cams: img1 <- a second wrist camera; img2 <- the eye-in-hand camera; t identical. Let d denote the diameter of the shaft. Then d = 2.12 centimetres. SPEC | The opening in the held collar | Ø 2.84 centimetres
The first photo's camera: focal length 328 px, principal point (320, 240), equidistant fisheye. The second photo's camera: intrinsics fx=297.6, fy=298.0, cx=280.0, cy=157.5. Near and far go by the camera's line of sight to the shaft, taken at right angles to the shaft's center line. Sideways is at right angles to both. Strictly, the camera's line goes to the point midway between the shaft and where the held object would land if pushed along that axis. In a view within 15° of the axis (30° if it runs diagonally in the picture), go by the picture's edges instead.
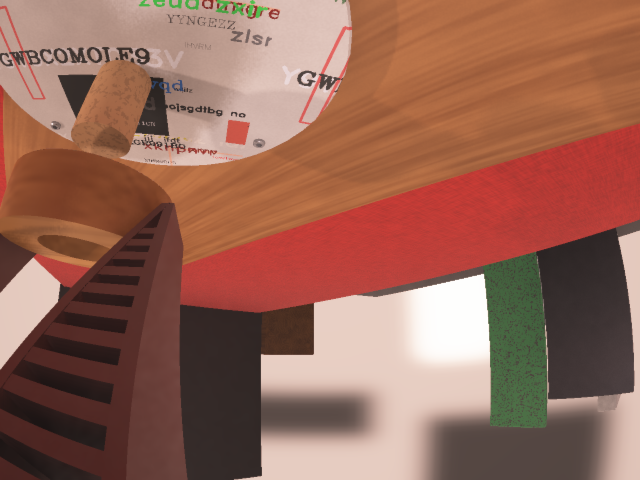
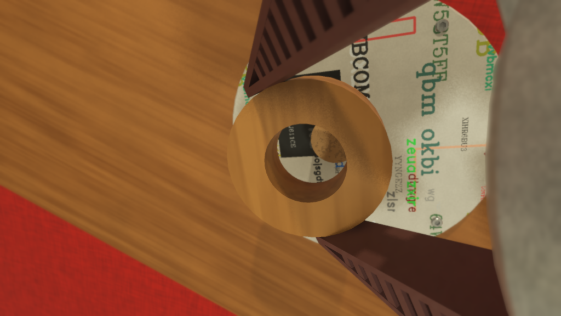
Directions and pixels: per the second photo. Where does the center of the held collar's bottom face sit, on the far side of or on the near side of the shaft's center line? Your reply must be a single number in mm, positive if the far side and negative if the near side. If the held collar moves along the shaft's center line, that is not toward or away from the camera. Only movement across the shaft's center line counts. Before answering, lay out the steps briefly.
The second photo: leading end at (311, 149), shaft at (334, 140)
The first photo: leading end at (91, 195), shaft at (100, 141)
Let g be the gap along the axis, d the offset away from the second photo's camera, and s the offset to the right in the second photo
s ≈ -7.4 mm
In the second photo it looks 5.9 mm out along the axis: 0.27 g + 0.96 d + 0.1 s = 5.9
In the first photo it looks 17.0 mm out along the axis: 0.87 g - 0.01 d - 0.49 s = 17.0
Solving: g = 15.4 mm, d = 2.6 mm
So: +2.6
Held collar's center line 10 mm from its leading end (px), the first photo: (84, 225)
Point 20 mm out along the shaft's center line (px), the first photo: (82, 199)
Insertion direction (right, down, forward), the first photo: [0.00, -0.95, 0.31]
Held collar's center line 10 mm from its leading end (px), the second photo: (308, 157)
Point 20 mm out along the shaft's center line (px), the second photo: (331, 153)
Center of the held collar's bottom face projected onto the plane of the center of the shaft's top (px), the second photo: (316, 139)
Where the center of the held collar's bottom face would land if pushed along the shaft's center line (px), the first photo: (103, 154)
